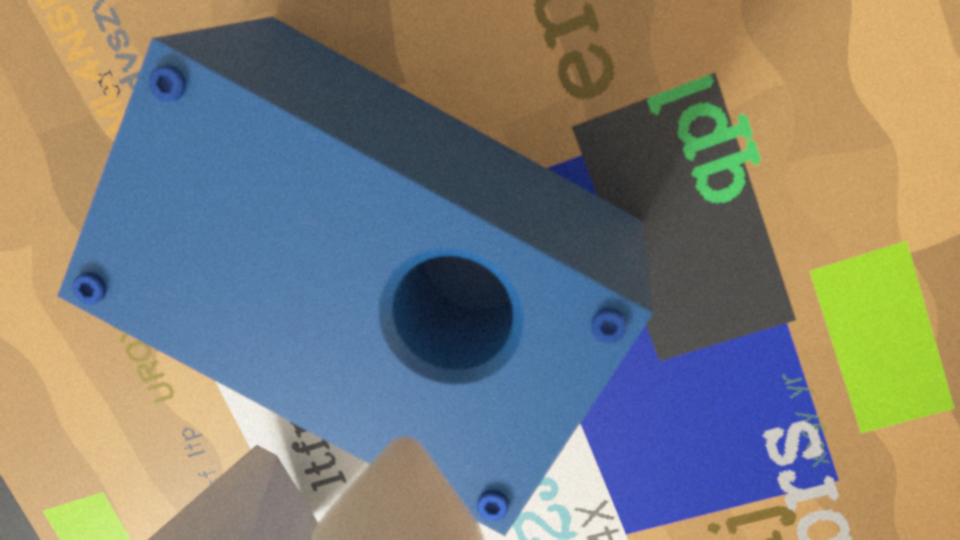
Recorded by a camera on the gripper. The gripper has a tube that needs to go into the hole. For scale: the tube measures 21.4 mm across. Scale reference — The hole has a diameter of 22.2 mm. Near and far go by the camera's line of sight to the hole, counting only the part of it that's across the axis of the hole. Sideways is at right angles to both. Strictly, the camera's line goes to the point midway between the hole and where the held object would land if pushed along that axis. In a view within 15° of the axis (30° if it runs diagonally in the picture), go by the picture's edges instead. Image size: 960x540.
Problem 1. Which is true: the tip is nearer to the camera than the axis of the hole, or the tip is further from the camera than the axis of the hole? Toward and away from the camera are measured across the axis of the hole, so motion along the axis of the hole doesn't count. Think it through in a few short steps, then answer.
Tip at [404, 452], hole at [450, 318]
Gap along the axis ≈ 37.9 mm
Pushed straight in, it lands at [451, 343]
Its miss has a component of 23.2 px further from the camera
Scale that way ≈ 5.07 px/mm
Offset = 23.2 / 5.07 = 4.6 mm
Answer: further
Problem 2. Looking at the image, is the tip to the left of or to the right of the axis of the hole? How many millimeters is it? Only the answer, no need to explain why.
2.0 mm right
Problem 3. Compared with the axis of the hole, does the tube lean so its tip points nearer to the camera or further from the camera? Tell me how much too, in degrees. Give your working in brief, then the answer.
Tip at [404, 452]
10 mm back along its center line: [401, 500]
If it were straight, that would be at [388, 491]
The difference has a component of 4.2 px further from the camera
At about 6.42 px/mm, that's 4.2 / 6.42 = 0.7 mm
Its rear end leans asin(0.7 / 10) = 4° that way, so its tip points nearer to the camera
Answer: 4° nearer
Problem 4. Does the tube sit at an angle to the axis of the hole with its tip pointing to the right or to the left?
left
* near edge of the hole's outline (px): [473, 264]
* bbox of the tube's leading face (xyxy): [385, 436, 423, 466]
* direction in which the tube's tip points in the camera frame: [-0.03, -0.46, 0.89]
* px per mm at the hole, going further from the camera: 5.1
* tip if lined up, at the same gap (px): [403, 420]
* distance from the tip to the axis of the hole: 5.0 mm
